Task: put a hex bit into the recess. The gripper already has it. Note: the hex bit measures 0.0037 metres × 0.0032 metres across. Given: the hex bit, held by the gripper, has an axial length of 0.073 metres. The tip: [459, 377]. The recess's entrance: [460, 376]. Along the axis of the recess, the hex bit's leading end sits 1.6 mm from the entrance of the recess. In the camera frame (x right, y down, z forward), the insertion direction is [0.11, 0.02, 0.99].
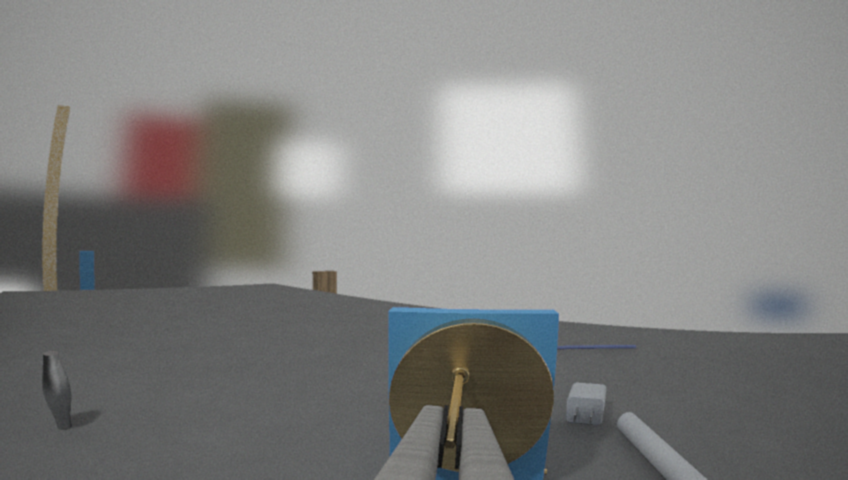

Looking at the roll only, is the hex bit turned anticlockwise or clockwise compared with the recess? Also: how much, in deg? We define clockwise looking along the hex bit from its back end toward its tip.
Can't tell exactly from this view: probably between 8 degrees clockwise and 25 degrees anticlockwise. I'd look again from closer, or from another side.
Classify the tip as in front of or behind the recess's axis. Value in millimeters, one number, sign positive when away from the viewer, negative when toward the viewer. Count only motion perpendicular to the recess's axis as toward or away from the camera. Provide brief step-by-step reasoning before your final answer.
Tip at [459, 377], recess at [460, 376]
Gap along the axis ≈ 1.6 mm
Pushed straight in, it lands at [459, 376]
Its miss has a component of 0.4 px away from the viewer
Scale that way ≈ 1.95 px/mm
Offset = 0.4 / 1.95 = 0.2 mm
So: 0.2
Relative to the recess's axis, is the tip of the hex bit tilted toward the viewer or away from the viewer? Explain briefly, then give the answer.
Tip at [459, 377]
50 mm back along its center line: [453, 416]
If it were straight, that would be at [456, 422]
The difference has a component of 6.0 px toward the viewer
At about 2.49 px/mm, that's 6.0 / 2.49 = 2.4 mm
Its back end leans asin(2.4 / 50) = 3° that way, so its tip points away from the viewer
So: Away
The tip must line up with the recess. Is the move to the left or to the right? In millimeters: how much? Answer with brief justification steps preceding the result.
Tip at [459, 377], recess at [460, 376]
Gap along the axis ≈ 1.6 mm
Pushed straight in, it lands at [459, 376]
Its miss has a component of 1.3 px to the left
Scale that way ≈ 2.1 px/mm
Offset = 1.3 / 2.1 = 0.6 mm
So: Right, 0.6 mm
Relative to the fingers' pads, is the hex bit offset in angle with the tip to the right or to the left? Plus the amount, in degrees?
Right, 1 degree
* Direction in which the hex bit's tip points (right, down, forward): [0.12, 0.07, 0.99]
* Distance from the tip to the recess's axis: 0.7 mm
